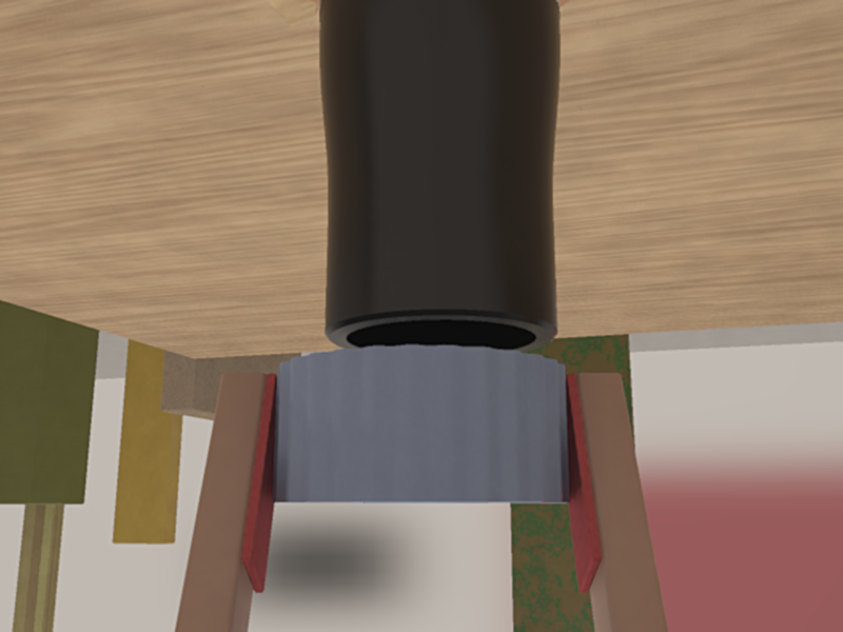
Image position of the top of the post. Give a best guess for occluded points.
(441, 340)

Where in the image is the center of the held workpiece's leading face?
(421, 371)

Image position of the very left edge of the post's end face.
(330, 340)

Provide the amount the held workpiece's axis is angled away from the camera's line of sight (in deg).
81

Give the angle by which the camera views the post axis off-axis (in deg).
79

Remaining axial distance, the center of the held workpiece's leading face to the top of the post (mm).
5.1 mm

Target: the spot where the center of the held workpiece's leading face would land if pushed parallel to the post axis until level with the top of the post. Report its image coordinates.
(421, 337)

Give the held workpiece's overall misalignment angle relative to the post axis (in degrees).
0
